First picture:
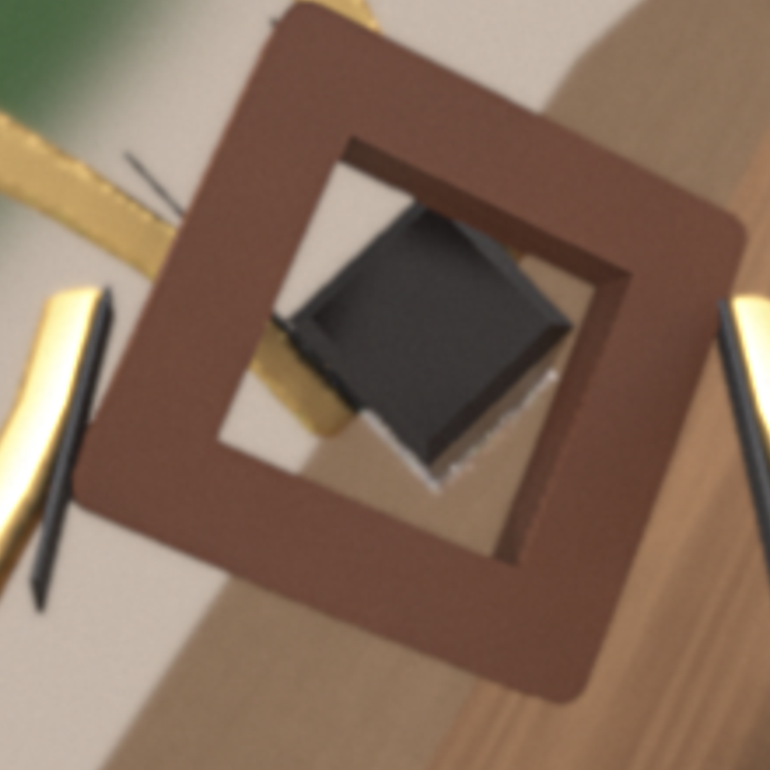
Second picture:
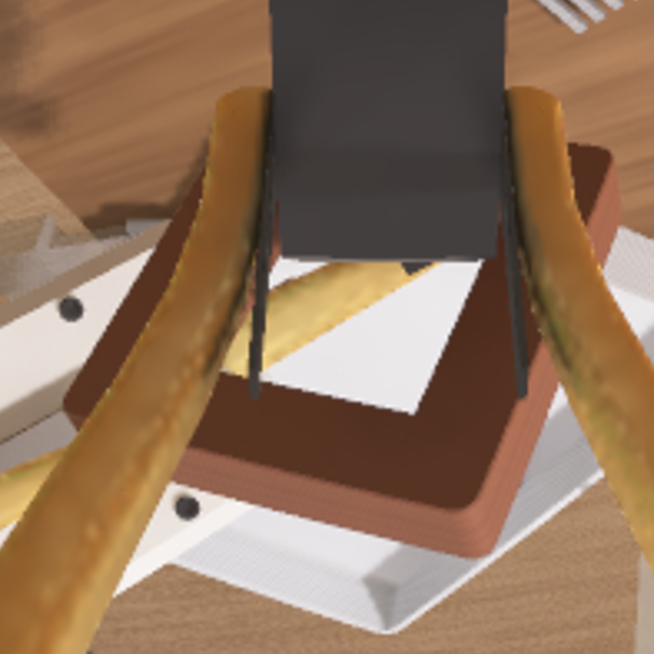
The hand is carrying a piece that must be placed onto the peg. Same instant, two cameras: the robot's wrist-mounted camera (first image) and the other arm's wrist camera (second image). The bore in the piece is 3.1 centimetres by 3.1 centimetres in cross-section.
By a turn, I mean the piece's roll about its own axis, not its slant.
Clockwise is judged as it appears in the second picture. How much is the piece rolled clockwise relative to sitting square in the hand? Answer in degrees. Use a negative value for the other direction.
-22
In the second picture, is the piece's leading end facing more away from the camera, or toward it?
toward
